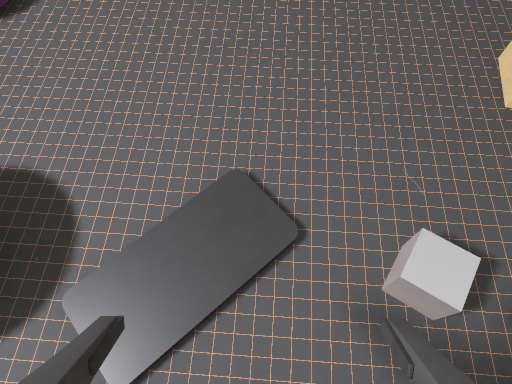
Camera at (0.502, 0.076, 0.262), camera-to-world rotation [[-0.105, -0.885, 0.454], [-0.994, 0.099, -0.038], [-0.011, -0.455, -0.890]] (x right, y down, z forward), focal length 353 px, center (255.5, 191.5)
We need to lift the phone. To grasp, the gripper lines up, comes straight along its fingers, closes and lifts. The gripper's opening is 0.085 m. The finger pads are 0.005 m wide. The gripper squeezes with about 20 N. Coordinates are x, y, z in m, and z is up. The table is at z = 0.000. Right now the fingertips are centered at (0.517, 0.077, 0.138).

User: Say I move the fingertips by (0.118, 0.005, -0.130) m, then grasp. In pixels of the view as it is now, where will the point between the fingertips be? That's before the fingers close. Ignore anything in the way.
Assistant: (234, 191)

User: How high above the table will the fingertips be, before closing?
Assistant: 0.007 m

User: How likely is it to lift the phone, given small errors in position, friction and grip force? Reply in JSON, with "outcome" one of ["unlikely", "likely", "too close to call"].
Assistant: {"outcome": "unlikely"}

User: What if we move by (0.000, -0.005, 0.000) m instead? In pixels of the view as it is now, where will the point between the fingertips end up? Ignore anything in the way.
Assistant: (267, 321)

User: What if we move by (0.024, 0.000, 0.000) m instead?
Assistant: (245, 253)

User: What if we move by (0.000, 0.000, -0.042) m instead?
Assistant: (254, 335)

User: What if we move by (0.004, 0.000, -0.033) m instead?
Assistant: (252, 323)

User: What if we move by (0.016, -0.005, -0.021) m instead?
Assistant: (262, 286)

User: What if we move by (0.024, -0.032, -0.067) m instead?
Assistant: (309, 285)
